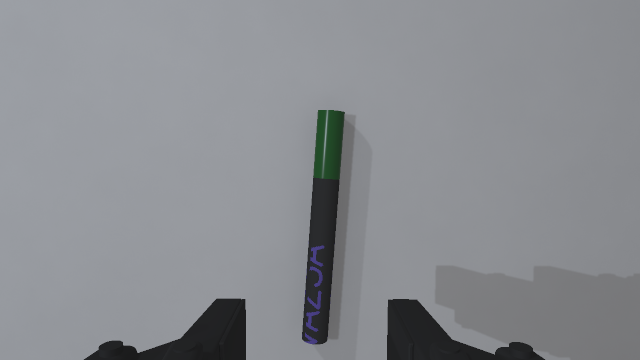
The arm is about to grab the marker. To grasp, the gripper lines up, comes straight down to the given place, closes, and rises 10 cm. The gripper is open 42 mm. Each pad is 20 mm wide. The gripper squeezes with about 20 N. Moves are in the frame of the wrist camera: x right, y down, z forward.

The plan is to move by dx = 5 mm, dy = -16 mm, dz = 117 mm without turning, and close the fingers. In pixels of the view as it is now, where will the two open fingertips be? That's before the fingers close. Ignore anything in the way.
[290, 229] and [362, 229]

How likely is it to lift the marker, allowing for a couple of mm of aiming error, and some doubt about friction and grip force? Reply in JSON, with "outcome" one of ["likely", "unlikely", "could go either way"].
{"outcome": "unlikely"}

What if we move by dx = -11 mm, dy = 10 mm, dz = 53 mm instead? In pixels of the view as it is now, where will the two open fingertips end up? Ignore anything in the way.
[243, 310] and [342, 310]

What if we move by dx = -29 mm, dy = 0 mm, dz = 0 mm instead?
[148, 332] and [289, 332]

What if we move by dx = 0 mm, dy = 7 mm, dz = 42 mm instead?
[265, 309] and [369, 310]
